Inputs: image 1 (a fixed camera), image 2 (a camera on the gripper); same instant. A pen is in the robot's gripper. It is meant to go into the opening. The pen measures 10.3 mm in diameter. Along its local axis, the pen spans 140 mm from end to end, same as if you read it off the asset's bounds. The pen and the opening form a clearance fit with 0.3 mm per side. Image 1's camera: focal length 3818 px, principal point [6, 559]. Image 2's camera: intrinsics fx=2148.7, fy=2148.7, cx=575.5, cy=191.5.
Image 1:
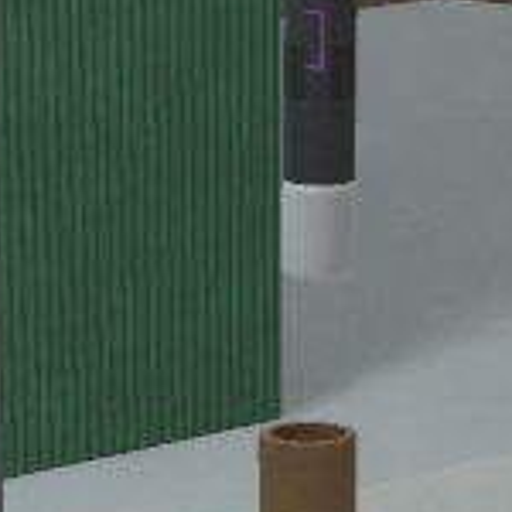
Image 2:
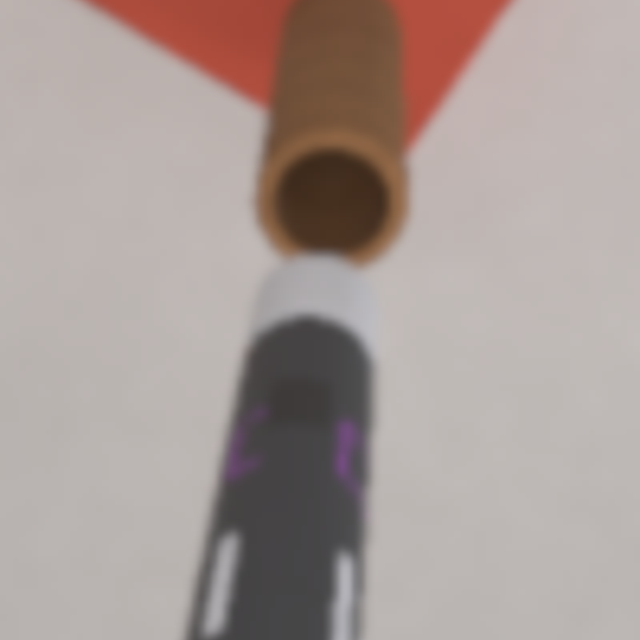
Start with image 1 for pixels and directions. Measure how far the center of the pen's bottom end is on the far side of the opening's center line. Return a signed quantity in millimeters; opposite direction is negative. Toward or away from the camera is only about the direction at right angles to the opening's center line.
+0.3
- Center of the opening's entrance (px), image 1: [307, 432]
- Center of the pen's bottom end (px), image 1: [317, 274]
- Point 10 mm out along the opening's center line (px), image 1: [307, 365]
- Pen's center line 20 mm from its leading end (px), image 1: [319, 137]
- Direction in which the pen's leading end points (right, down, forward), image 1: [0.01, 0.96, 0.29]
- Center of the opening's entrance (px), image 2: [331, 203]
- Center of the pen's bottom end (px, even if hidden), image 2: [317, 308]
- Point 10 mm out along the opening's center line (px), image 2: [329, 240]
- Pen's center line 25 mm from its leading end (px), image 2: [300, 438]
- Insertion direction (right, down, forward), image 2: [-0.09, -0.32, 0.94]
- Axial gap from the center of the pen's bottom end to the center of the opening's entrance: 23.2 mm
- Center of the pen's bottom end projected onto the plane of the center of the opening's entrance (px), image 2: [323, 215]
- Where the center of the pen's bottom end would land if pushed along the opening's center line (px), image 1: [317, 431]
